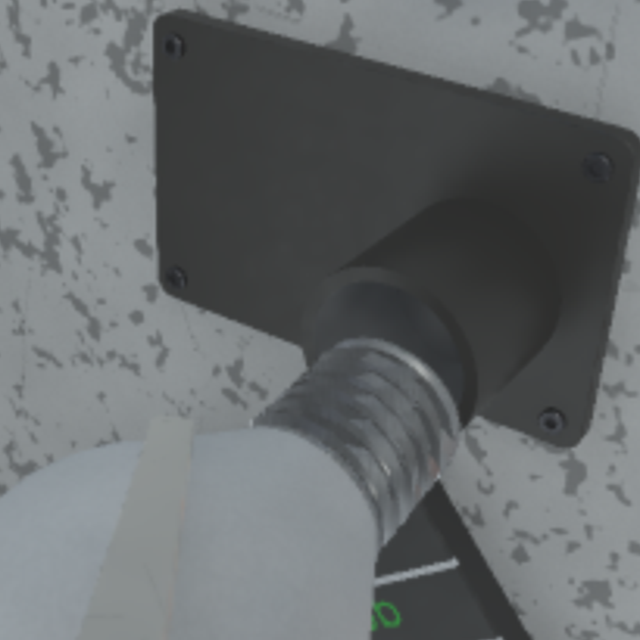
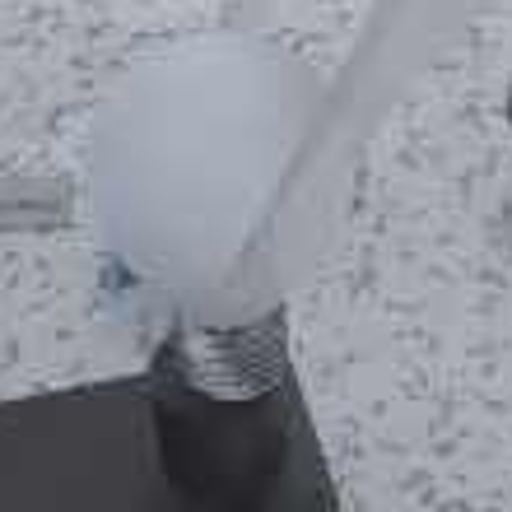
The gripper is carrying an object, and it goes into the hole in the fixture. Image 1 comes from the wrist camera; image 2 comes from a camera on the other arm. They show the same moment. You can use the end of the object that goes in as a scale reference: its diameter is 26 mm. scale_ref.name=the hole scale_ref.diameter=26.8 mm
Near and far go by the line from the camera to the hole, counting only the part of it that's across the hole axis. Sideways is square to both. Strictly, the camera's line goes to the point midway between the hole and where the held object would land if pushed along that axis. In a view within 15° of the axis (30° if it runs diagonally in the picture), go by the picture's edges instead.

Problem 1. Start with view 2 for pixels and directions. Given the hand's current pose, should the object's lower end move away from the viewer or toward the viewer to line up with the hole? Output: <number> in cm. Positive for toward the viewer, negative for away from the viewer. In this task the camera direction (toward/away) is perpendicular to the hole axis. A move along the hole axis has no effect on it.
-0.3
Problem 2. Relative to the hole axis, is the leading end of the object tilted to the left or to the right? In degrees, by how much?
1° left
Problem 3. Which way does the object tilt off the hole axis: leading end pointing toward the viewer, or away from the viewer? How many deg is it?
5° away
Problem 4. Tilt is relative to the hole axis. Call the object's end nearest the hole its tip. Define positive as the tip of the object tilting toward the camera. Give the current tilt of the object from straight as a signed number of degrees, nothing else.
-5
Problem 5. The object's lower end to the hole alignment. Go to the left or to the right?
left
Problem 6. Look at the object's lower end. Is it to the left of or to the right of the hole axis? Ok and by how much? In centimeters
0.4 cm right
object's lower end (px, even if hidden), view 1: (388, 406)
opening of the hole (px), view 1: (386, 361)
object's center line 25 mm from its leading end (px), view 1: (298, 502)
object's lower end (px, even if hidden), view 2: (232, 359)
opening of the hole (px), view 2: (214, 366)
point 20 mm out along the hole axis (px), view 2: (206, 304)
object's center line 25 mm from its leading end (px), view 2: (228, 284)
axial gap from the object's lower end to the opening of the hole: 0.5 cm
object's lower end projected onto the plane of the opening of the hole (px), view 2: (234, 375)
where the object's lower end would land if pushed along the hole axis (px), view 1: (406, 391)
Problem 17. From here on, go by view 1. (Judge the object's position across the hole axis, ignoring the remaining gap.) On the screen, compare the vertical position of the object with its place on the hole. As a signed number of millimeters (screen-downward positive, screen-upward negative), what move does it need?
-6 mm
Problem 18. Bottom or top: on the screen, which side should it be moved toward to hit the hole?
top
